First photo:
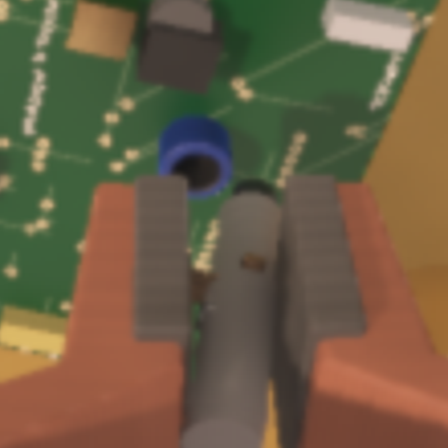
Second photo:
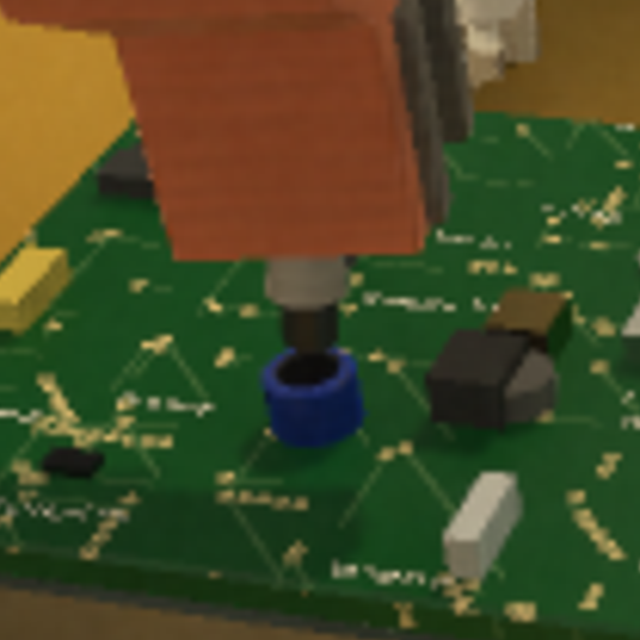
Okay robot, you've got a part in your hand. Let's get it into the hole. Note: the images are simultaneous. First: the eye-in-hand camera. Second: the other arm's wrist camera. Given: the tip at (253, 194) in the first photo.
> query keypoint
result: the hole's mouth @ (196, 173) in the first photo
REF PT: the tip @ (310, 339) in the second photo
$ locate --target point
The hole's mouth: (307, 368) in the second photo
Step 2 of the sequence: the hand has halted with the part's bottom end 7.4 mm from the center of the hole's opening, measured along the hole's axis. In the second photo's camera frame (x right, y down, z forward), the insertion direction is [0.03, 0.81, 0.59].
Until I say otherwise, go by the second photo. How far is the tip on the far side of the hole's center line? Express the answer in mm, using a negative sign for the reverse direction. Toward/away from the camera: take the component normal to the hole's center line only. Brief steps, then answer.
The second photo: tip at (310, 339), hole at (307, 368)
The first photo: tip at (253, 194), hole at (196, 173)
Let g be the gap along the axis, d the offset away from the second photo's camera, and s the offset to the right in the second photo
s ≈ 0.7 mm
In the second photo it looks 2.5 mm out along the axis: 0.83 g + 0.55 d = 2.5
In the first photo it looks 6.4 mm across the axis (right is positive): -0.98 d - 0.22 s = 6.4
Solving: g = 7.4 mm, d = -6.7 mm
Answer: -6.7
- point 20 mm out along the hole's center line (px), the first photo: (202, 289)
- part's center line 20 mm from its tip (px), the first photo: (240, 308)
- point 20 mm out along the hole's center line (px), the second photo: (270, 184)
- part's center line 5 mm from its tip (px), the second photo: (307, 289)
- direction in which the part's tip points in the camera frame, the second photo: [-0.05, 0.88, 0.46]
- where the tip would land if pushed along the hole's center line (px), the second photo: (323, 406)
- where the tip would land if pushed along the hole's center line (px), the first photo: (249, 155)
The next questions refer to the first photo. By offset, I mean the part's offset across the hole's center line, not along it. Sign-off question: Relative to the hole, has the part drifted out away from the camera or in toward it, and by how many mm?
In toward the camera, 1.9 mm
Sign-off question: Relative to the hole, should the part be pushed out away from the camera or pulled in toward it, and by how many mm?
Out away from the camera, 1.9 mm
